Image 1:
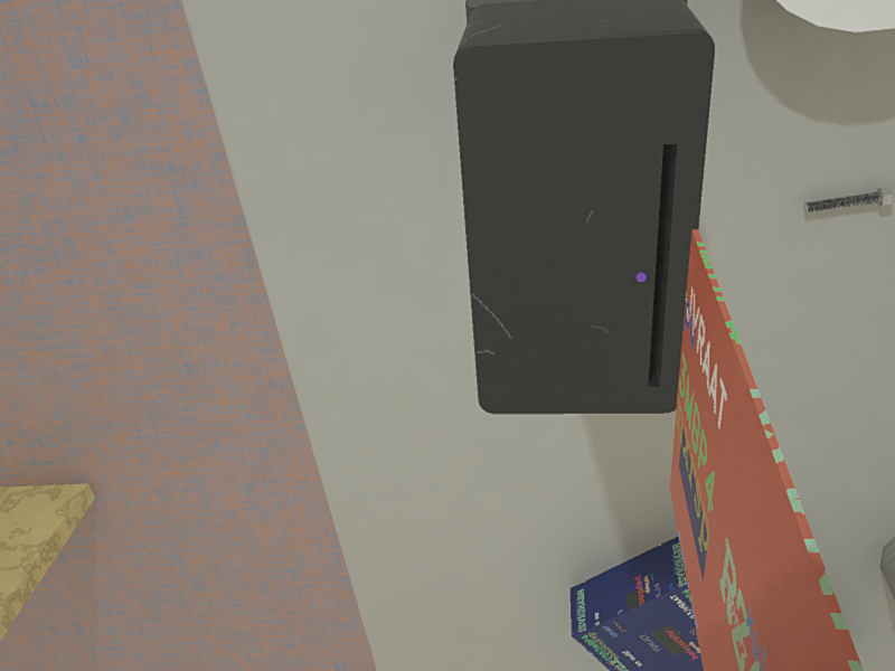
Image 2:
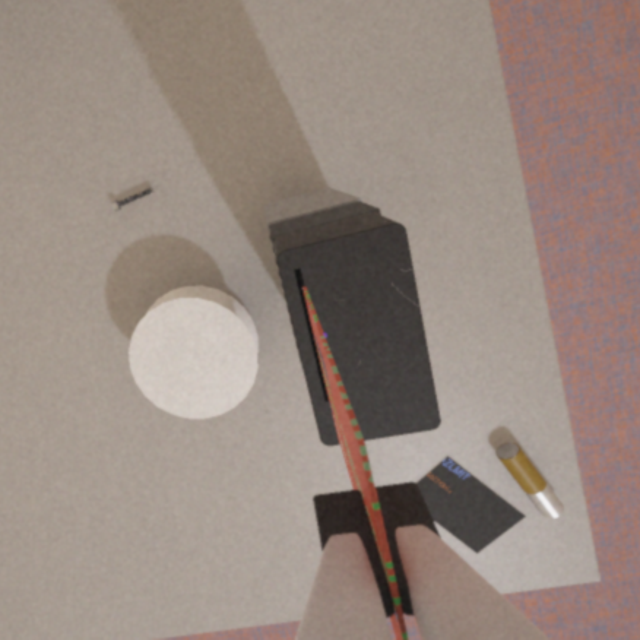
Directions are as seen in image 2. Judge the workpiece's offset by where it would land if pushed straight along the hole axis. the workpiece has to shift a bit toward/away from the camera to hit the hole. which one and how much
away, 2.0 mm
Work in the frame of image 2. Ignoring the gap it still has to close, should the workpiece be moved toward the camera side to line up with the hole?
No
